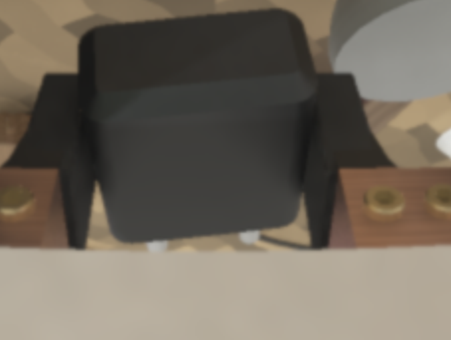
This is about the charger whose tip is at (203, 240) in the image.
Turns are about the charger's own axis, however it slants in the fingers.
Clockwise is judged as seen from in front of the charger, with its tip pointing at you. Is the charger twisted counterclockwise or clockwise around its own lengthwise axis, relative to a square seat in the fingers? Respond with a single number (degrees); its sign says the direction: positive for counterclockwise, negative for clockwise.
-6
